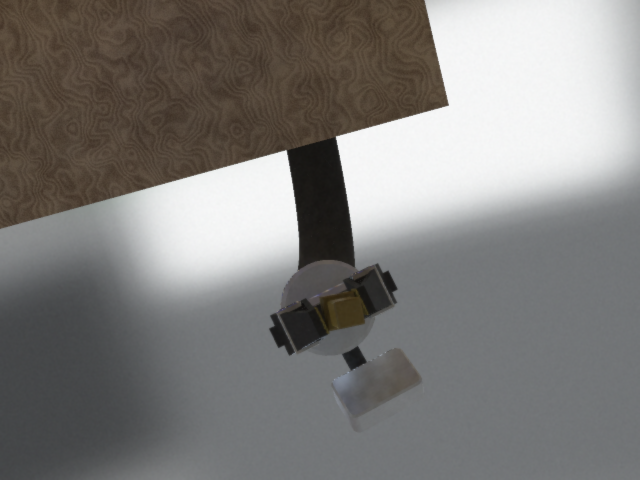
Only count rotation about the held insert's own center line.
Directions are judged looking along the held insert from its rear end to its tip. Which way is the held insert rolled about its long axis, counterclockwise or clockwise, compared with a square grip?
counterclockwise

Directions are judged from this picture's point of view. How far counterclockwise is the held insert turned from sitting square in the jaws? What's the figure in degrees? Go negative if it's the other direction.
-14
